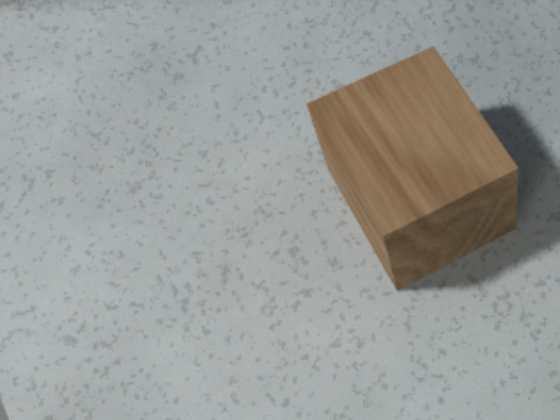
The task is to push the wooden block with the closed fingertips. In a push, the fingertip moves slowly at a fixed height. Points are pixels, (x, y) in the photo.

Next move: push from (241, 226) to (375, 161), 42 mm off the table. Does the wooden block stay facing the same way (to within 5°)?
Yes.
